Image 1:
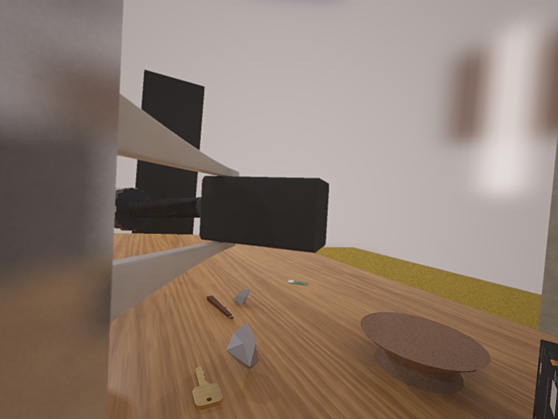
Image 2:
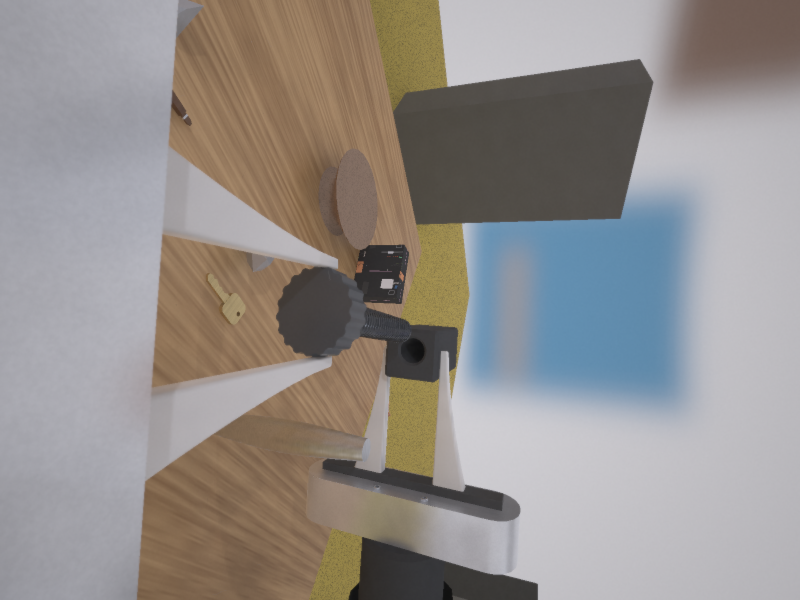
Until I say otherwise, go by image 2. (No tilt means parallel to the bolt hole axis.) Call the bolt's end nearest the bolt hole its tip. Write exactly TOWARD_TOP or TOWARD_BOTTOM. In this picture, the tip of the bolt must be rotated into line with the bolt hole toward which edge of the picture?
TOWARD_TOP
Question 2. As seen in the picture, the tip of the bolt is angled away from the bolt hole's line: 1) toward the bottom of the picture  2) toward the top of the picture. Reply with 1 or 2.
1
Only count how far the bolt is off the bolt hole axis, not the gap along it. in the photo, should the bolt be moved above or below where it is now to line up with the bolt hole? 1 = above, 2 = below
2
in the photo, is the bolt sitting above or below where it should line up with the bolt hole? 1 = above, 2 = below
1
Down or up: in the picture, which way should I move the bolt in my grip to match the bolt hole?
down
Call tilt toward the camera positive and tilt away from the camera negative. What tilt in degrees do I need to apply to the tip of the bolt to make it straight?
-2°
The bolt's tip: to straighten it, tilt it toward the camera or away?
Away, by 2°.
